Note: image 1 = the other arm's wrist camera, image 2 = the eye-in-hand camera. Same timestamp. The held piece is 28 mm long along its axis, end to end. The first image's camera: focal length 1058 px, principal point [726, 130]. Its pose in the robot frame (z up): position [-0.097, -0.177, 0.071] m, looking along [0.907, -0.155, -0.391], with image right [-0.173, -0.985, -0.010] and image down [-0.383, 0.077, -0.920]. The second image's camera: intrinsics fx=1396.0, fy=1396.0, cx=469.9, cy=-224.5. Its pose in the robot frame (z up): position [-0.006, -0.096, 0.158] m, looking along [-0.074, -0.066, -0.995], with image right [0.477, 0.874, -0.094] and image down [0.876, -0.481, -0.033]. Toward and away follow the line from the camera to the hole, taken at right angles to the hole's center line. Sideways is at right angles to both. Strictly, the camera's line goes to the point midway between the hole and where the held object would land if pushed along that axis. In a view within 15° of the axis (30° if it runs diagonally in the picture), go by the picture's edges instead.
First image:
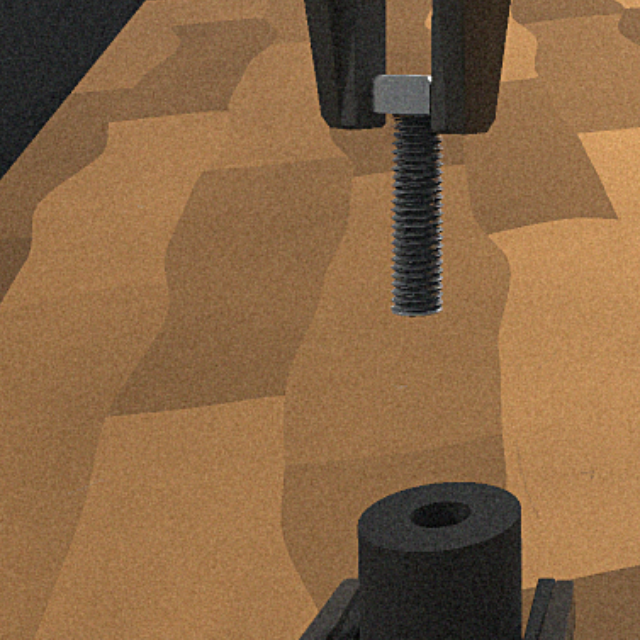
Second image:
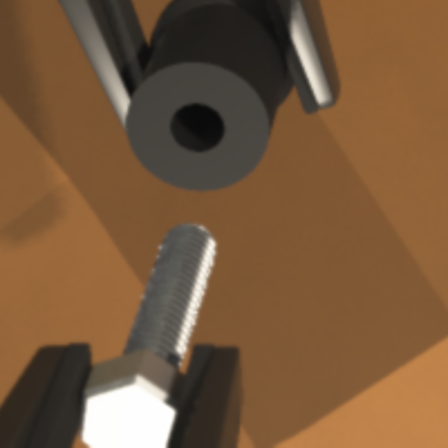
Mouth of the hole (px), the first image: [441, 514]
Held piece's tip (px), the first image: [417, 311]
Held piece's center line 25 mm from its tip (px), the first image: [417, 98]
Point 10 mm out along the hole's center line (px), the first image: [439, 430]
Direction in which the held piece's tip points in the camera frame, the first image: [-0.02, 1.00, 0.06]
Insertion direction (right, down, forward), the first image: [-0.01, 1.00, 0.08]
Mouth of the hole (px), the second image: [197, 127]
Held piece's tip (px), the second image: [189, 244]
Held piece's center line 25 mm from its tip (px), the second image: [136, 406]
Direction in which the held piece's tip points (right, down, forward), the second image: [0.01, -0.29, 0.96]
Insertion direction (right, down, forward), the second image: [0.01, -0.27, 0.96]
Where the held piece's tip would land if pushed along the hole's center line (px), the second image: [226, 135]
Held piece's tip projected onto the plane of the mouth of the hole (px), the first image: [420, 505]
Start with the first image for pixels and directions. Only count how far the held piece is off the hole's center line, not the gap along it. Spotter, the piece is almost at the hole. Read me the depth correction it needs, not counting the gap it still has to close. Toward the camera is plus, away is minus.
+3 mm
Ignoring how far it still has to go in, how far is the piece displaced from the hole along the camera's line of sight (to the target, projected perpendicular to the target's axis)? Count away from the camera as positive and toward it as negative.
+3 mm
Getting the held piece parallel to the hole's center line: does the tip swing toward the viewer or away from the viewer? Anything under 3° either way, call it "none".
none
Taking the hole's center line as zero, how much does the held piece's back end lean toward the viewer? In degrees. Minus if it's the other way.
-1
